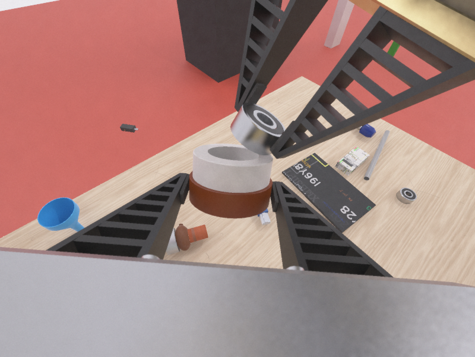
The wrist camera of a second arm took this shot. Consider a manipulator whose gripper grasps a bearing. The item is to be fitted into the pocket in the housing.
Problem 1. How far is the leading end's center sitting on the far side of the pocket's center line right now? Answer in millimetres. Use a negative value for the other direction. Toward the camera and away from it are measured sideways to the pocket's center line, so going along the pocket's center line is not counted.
5
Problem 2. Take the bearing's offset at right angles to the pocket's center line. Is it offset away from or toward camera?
Away
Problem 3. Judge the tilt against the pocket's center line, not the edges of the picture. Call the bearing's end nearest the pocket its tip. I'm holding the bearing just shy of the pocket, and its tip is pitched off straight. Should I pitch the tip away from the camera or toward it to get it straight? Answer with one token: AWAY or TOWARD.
TOWARD
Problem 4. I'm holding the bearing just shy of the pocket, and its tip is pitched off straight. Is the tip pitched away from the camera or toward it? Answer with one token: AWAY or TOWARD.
AWAY
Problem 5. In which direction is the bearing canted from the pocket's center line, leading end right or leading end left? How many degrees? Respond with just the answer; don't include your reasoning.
Left, 25°
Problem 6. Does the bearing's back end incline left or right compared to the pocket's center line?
Right
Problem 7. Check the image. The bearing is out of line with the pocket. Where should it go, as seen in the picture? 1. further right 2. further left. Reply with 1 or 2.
2
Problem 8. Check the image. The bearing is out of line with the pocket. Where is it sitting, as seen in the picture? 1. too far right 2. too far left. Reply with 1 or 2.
1
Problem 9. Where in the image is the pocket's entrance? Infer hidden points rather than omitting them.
(233, 152)
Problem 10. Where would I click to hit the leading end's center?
(252, 137)
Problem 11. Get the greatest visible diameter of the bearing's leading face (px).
50 px
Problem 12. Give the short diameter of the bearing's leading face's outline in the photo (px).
22 px
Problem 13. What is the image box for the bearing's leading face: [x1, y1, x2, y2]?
[230, 120, 272, 155]
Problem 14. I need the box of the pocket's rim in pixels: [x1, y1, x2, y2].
[207, 146, 258, 160]
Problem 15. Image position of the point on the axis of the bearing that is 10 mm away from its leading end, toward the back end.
(263, 121)
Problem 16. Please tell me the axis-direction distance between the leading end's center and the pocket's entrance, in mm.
7 mm
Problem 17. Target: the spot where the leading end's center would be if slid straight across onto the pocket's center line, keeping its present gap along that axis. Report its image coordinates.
(234, 137)
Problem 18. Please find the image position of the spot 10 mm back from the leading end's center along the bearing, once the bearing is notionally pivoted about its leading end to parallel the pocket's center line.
(254, 116)
